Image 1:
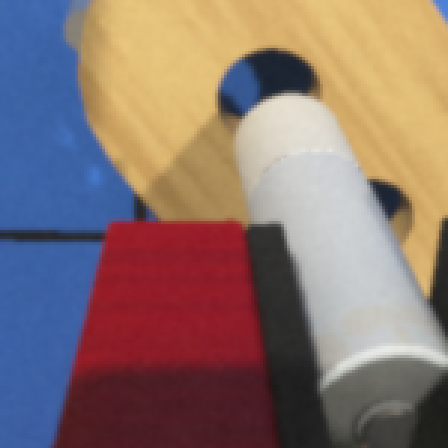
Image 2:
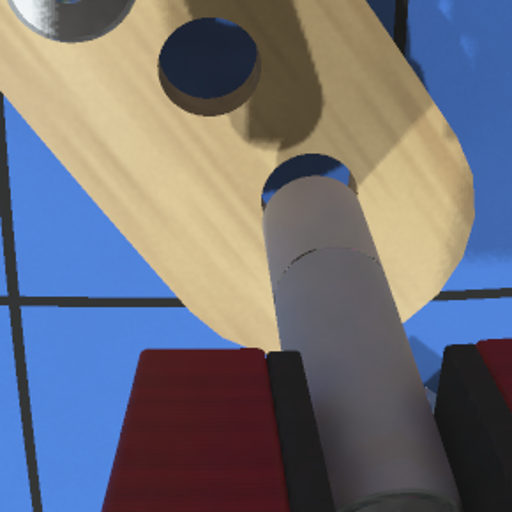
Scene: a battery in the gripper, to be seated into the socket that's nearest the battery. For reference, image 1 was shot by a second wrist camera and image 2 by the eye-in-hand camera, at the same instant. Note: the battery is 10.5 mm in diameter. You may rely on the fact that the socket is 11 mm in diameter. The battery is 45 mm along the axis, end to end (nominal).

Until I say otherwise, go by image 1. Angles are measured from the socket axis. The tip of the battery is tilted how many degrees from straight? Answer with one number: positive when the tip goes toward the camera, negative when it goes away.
-3°
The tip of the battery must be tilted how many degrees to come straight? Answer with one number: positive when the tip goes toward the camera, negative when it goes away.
+3°
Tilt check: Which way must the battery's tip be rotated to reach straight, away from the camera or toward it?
The tip must be rotated 3° toward the camera.
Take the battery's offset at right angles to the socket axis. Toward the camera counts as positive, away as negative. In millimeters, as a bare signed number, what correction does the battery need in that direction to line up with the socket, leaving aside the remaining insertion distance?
1.7
